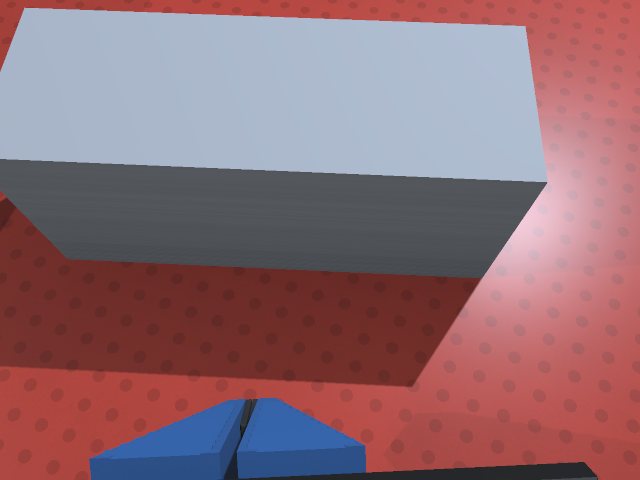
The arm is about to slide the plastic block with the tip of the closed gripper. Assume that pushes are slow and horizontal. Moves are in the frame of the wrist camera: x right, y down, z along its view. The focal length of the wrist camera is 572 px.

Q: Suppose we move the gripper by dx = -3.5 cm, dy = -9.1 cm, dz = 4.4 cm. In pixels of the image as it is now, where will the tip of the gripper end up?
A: [164, 111]

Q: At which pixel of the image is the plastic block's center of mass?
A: [272, 154]

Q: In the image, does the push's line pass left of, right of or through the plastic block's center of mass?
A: Left of it

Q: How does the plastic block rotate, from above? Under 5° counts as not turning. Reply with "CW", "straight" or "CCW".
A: CW
